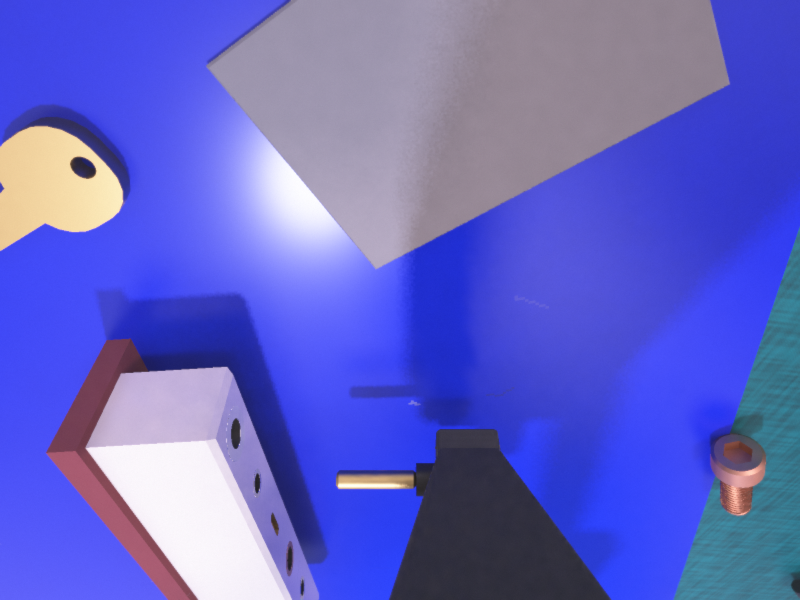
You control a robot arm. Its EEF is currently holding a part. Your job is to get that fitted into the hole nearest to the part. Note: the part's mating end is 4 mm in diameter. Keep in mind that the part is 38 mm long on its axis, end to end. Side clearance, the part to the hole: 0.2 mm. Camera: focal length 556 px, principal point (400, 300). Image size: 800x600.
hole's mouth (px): (257, 483)
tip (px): (336, 479)
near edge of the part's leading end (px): (336, 479)
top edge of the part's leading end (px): (336, 473)
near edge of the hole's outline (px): (254, 483)
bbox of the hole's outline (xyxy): [254, 473, 260, 493]
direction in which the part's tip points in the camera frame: [-1.00, 0.00, 0.00]
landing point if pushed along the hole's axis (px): (256, 484)
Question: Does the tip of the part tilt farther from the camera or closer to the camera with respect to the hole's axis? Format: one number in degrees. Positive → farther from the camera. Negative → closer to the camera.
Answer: -2.6
